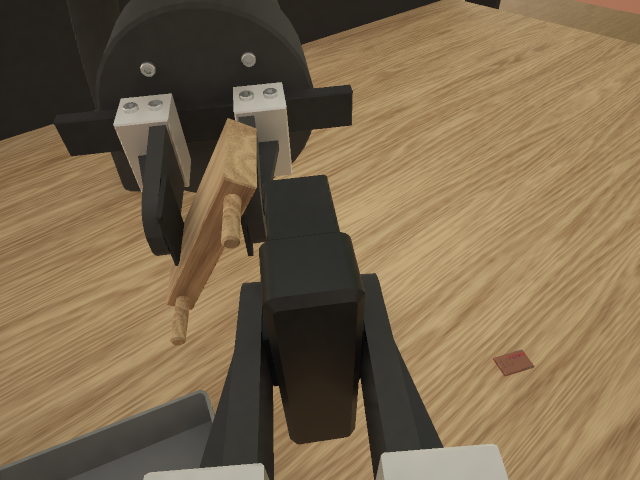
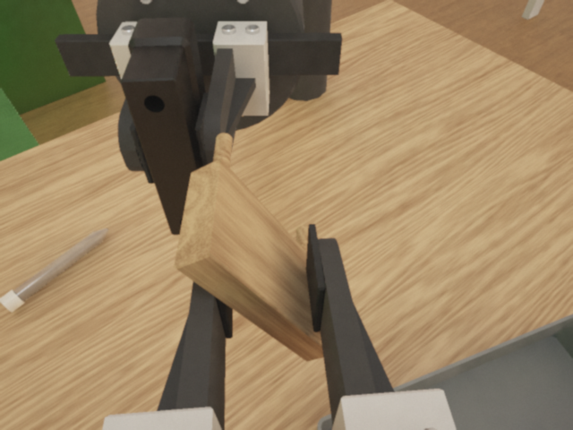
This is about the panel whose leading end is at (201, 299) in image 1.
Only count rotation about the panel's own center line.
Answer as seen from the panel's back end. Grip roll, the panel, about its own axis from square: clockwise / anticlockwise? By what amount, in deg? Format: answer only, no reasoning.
anticlockwise, 29°
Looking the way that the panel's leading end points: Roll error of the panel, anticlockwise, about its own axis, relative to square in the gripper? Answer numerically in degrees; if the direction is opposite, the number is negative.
29
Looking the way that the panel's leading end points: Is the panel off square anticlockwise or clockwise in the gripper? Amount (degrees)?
anticlockwise, 29°
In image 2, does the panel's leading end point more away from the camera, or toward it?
away
